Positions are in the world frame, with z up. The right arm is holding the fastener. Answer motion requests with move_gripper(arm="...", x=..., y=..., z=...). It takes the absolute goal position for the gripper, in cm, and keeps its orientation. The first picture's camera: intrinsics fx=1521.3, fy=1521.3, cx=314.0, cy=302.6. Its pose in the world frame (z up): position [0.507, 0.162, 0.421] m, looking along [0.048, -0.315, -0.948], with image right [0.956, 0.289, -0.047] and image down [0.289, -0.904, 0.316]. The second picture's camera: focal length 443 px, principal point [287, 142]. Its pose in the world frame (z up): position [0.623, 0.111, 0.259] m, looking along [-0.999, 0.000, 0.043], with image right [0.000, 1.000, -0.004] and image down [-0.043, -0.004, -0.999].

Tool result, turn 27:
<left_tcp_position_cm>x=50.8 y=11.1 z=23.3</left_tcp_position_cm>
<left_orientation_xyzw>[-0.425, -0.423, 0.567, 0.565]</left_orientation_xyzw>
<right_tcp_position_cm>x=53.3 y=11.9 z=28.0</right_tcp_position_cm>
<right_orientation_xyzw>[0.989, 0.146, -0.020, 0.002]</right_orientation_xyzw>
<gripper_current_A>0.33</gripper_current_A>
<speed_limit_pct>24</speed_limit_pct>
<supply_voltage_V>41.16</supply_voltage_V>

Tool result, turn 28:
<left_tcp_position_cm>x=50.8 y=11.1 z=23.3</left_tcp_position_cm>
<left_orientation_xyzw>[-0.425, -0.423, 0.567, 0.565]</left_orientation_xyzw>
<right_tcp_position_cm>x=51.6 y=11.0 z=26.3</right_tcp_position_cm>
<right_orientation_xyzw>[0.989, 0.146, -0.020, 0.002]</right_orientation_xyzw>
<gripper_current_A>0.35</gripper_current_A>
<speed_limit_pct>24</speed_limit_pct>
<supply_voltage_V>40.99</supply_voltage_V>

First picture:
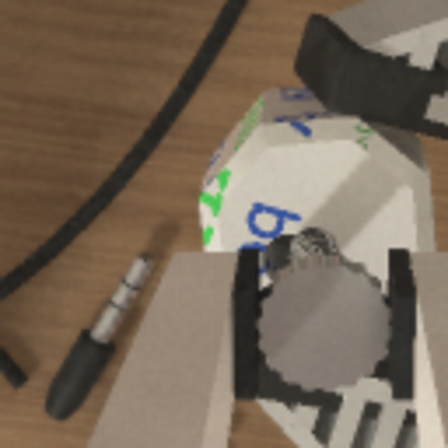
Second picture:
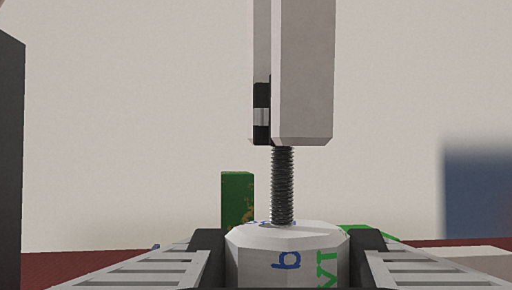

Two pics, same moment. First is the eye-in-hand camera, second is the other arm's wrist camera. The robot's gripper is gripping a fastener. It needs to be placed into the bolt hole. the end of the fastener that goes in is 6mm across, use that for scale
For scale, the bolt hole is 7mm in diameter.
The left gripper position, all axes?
x=50.8 y=11.1 z=23.3
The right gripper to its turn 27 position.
move_gripper(arm="right", x=53.3, y=11.9, z=28.0)
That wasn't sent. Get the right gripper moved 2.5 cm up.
move_gripper(arm="right", x=51.6, y=11.0, z=28.8)
